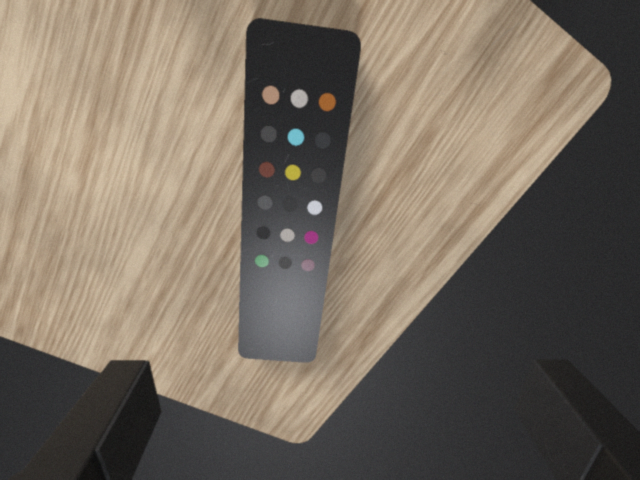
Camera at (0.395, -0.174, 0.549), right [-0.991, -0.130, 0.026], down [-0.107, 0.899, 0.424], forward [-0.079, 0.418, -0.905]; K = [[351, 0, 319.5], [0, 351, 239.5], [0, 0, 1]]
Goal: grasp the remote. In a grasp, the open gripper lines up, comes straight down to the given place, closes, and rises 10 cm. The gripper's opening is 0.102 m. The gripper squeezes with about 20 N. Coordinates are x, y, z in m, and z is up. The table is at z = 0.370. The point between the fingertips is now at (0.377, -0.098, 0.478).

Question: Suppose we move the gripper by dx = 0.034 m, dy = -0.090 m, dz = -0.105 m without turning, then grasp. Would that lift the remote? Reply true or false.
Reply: true

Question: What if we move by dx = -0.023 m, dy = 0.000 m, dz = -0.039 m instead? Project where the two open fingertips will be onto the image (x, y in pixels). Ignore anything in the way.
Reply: (259, 308) and (523, 309)

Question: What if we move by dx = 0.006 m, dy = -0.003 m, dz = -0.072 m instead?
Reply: (204, 253) and (427, 255)

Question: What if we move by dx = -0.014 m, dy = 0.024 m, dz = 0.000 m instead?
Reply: (209, 446) and (537, 443)

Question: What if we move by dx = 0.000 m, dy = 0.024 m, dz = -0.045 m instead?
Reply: (202, 342) and (443, 343)

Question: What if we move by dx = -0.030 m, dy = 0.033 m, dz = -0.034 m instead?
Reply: (271, 383) and (516, 382)

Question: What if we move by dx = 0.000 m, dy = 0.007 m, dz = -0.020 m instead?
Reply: (181, 353) and (482, 353)

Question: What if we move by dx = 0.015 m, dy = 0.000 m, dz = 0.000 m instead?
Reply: (100, 382) and (473, 381)

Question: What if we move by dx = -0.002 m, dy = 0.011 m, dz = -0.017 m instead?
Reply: (184, 369) and (487, 369)
